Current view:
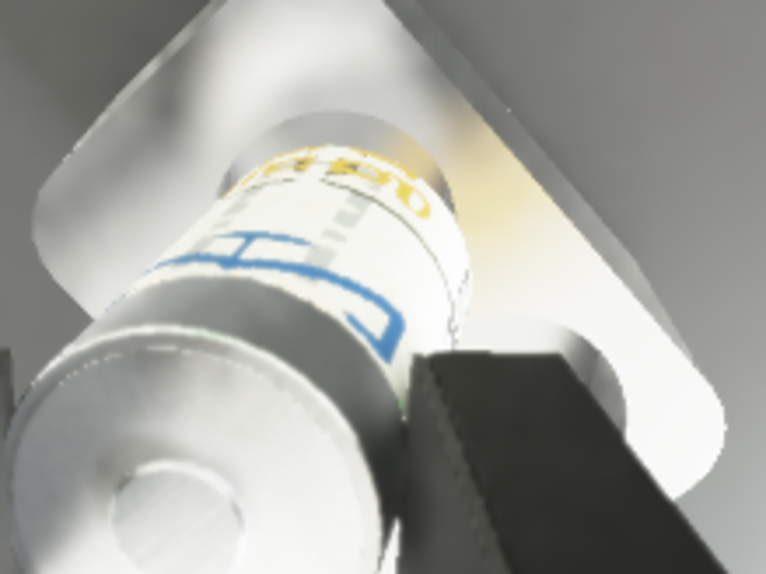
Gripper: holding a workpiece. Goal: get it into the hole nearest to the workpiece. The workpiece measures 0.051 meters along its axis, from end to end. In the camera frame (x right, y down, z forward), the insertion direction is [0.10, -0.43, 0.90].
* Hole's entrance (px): [332, 235]
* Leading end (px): [333, 281]
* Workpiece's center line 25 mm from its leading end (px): [272, 377]
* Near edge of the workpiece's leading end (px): [341, 145]
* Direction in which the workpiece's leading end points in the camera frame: [0.28, -0.42, 0.86]
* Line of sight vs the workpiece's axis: 21°
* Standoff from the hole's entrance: 23.0 mm
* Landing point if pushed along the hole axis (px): [337, 216]
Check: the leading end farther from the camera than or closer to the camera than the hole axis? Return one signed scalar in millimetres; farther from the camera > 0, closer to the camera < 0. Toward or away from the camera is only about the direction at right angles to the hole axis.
-2.1
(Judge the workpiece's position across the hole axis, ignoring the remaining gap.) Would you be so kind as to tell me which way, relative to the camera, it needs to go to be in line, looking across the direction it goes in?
Away from the camera
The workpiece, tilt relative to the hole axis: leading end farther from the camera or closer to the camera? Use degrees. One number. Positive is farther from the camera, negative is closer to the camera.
-1
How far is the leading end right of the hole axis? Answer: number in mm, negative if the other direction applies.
0.4
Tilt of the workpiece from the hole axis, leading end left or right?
Right
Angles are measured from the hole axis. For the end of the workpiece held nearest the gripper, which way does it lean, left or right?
left
